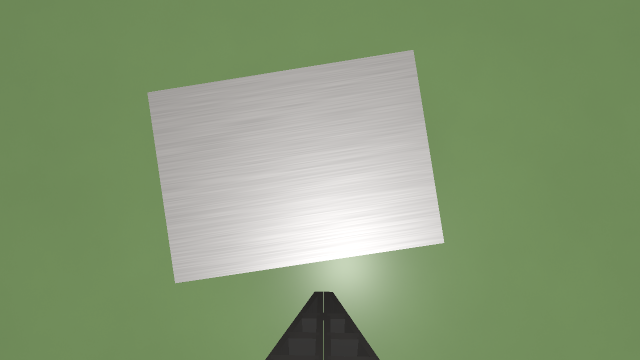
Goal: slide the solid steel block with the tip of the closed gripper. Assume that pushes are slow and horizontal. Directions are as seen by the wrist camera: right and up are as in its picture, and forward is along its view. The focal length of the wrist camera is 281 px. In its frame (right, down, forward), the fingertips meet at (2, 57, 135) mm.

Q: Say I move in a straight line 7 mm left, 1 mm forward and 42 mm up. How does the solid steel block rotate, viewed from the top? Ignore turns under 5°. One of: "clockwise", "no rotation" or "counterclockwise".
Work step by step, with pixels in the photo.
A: The push goes from (323, 298) to (308, 210).
In the photo, it goes mostly up.
The center of mass is at (301, 170).
The push's line passes through the center of mass.
Pushing up, through the center of mass, slides it with almost no turn.
Answer: no rotation

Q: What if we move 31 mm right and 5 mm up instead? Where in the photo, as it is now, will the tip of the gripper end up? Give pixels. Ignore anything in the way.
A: (388, 289)
